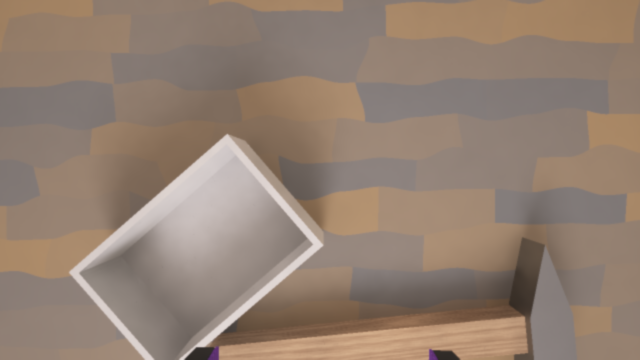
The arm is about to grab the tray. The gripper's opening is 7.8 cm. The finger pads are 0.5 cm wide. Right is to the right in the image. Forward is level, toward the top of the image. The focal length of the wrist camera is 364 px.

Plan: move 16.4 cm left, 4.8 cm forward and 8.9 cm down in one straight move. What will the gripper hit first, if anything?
The tray

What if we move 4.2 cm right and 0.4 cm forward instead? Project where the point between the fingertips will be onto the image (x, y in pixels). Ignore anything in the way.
(437, 345)
